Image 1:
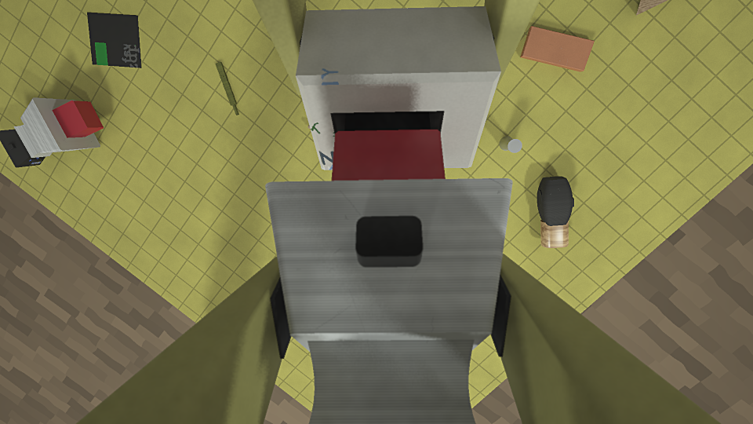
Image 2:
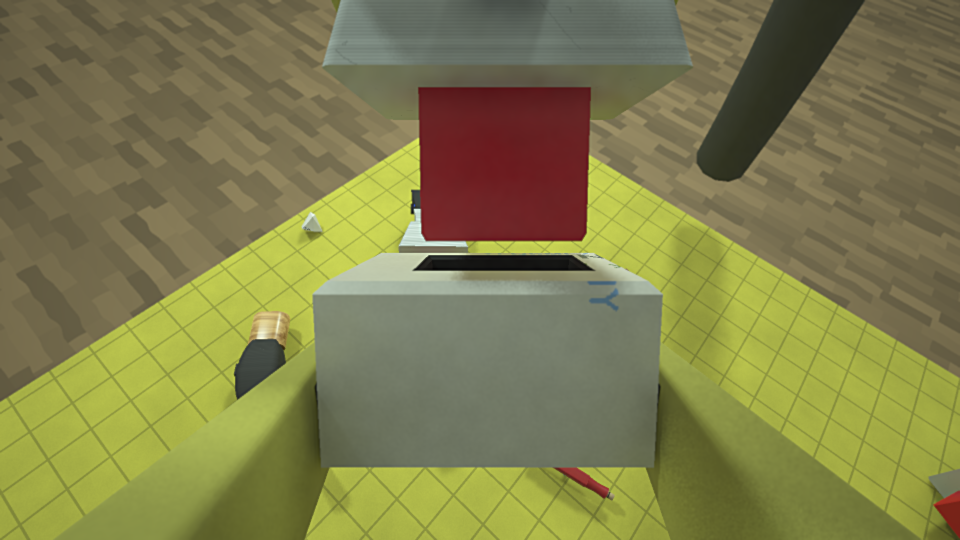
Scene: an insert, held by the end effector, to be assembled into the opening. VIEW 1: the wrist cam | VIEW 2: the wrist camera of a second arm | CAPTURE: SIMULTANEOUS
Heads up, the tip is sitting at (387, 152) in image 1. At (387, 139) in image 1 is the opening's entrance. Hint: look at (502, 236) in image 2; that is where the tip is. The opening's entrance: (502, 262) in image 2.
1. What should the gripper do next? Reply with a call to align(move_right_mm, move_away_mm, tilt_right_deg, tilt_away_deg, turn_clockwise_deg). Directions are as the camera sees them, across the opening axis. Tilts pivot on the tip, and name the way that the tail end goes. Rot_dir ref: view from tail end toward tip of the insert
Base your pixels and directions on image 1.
align(0.0, 0.0, 0, 0, 0)
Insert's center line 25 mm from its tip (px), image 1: (388, 219)
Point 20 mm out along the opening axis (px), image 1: (388, 189)
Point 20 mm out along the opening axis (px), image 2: (502, 167)
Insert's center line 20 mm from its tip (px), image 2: (502, 140)
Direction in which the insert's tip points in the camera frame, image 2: [0.00, 0.99, 0.14]
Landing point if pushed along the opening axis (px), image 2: (502, 262)
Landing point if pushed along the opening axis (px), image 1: (387, 139)
